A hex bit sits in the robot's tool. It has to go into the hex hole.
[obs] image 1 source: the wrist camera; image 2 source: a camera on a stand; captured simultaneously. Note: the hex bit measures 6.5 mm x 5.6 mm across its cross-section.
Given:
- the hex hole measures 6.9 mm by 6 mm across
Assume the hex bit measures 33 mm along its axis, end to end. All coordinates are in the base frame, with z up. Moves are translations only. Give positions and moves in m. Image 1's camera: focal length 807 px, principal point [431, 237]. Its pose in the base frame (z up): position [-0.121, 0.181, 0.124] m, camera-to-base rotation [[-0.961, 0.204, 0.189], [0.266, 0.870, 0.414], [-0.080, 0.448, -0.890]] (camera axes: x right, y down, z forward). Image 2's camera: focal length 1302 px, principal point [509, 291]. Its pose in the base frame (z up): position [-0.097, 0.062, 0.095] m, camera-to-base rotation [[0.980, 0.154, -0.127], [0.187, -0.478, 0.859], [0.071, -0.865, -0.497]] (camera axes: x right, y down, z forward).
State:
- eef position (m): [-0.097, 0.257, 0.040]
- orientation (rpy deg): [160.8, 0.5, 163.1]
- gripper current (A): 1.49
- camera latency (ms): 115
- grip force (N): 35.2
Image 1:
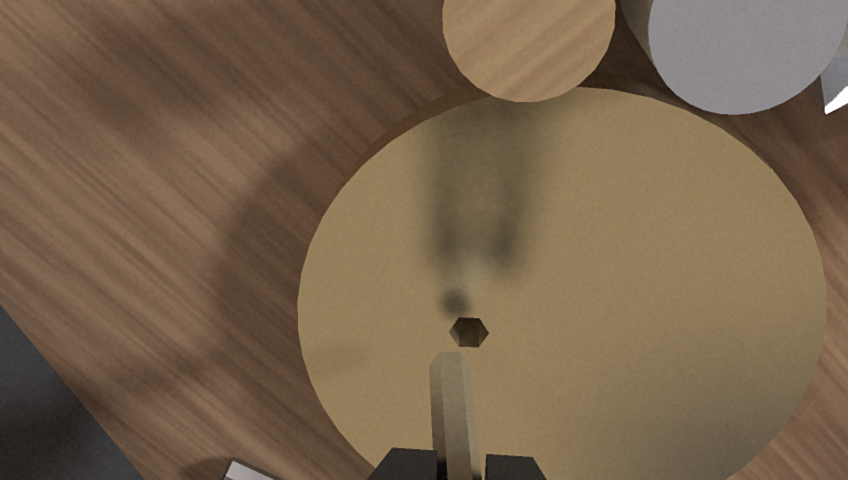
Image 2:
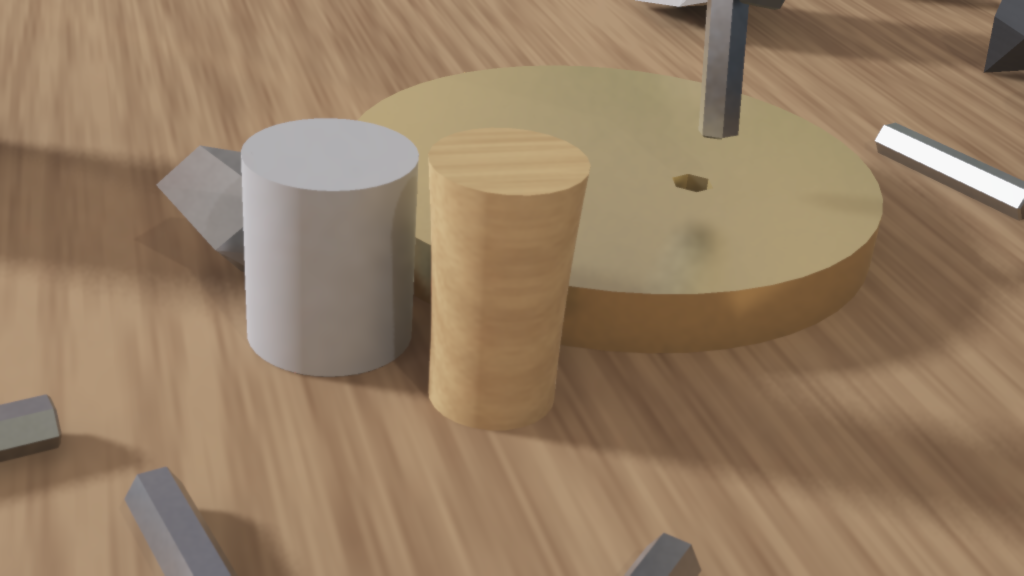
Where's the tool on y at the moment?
0.257

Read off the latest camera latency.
115 ms
